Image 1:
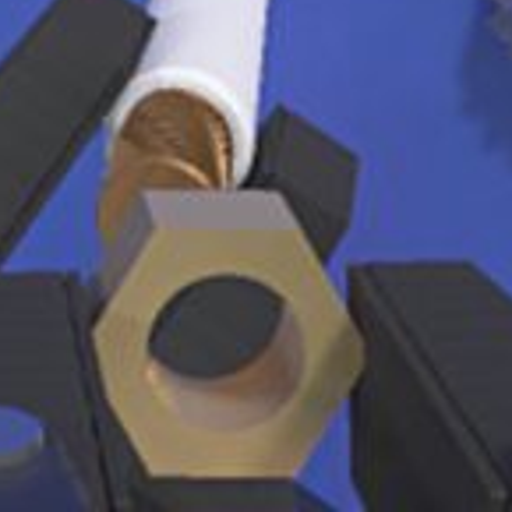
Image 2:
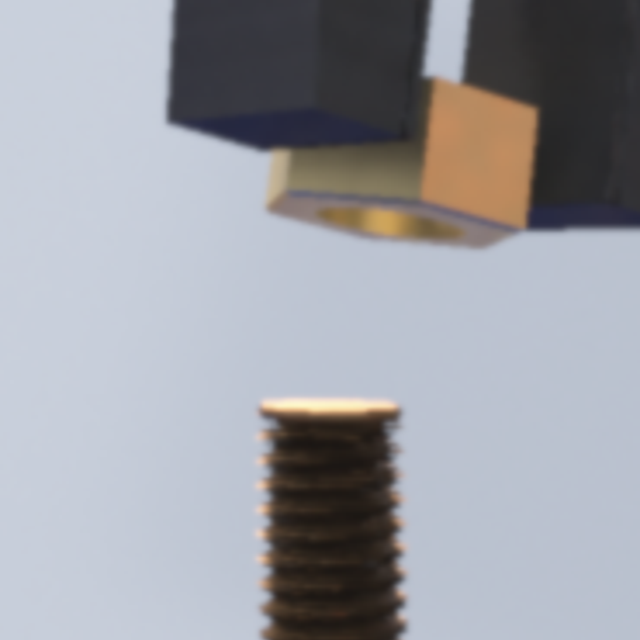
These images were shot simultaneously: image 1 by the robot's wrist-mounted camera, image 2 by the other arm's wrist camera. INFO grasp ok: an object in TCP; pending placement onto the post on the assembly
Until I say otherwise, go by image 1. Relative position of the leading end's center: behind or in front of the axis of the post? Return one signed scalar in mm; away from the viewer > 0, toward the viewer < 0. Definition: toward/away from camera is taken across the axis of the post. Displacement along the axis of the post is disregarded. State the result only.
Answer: 1
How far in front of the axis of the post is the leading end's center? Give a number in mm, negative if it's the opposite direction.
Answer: -1
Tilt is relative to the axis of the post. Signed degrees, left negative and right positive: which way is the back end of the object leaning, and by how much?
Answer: +11°
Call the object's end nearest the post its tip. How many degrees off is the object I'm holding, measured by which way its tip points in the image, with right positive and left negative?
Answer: -11°
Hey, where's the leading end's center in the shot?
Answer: [207, 305]
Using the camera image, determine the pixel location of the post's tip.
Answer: [158, 221]
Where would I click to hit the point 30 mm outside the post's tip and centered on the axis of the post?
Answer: [110, 427]
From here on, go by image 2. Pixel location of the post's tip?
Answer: [329, 405]
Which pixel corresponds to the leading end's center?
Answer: [389, 223]
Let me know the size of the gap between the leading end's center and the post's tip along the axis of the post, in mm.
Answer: 10
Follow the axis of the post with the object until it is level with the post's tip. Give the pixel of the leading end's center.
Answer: [394, 404]
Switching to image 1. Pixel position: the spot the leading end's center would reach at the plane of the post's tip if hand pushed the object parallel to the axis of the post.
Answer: [215, 248]
